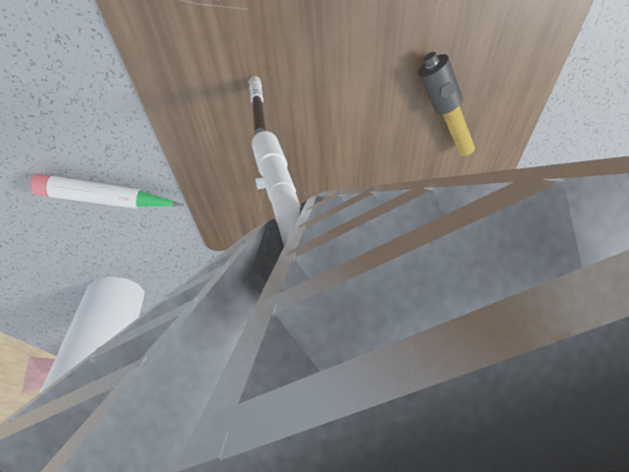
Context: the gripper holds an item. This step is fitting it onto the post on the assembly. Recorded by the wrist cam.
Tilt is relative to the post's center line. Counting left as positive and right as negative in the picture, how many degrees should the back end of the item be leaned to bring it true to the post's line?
5.5°

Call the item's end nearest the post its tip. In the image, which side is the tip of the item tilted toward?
Left

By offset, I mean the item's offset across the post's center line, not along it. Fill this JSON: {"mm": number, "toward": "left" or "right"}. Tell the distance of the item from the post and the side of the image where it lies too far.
{"mm": 1.3, "toward": "right"}

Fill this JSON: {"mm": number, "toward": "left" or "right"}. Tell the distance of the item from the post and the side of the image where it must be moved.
{"mm": 1.3, "toward": "left"}

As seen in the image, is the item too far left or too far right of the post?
Too far right

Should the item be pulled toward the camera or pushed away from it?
pushed
